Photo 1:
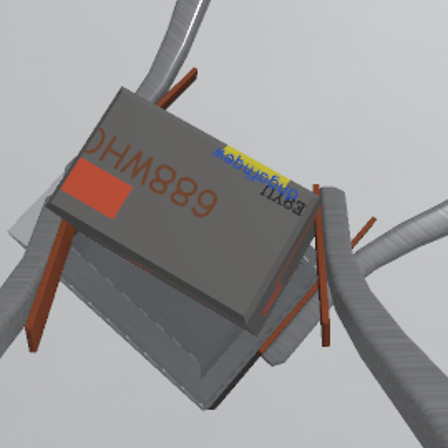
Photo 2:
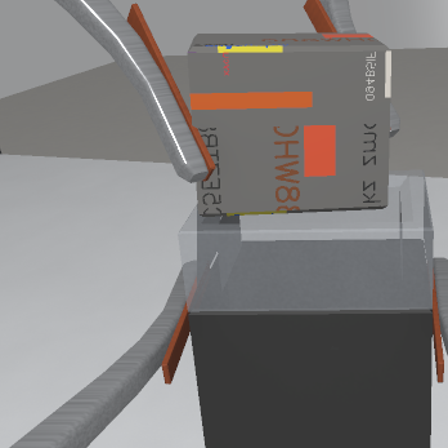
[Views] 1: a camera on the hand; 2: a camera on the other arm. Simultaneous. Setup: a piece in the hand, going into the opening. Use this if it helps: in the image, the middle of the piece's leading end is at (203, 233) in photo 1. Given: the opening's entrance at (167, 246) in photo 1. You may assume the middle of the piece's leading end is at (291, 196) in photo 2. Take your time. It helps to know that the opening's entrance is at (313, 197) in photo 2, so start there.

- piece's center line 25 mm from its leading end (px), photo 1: (184, 205)
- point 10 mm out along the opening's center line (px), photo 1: (161, 236)
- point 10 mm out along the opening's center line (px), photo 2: (310, 149)
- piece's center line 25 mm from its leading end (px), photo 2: (287, 63)
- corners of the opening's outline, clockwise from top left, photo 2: (236, 180), (399, 177), (402, 217), (214, 219)
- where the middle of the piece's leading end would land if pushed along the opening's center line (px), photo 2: (291, 207)
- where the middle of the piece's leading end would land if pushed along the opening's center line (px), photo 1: (204, 236)
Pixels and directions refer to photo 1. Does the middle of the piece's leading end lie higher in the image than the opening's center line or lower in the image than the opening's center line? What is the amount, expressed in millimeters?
higher, 2 mm
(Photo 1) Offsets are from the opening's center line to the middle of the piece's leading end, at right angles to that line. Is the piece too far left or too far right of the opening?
right
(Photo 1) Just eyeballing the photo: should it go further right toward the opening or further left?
It should go further left.
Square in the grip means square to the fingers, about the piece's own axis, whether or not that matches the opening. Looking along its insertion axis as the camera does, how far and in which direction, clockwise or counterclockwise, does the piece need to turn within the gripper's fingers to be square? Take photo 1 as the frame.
It needs to turn 31° counterclockwise in the fingers.
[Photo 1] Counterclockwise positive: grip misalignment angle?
-31°
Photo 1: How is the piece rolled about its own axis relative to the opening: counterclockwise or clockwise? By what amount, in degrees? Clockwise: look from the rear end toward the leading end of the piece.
counterclockwise, 11 degrees
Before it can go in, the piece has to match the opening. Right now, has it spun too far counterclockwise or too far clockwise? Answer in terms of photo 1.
counterclockwise
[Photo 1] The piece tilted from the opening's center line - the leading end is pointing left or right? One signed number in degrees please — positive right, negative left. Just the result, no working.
3
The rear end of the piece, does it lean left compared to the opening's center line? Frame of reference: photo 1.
yes
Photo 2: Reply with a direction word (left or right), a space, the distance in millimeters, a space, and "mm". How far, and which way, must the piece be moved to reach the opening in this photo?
right 4 mm
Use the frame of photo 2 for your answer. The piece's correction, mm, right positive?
4 mm
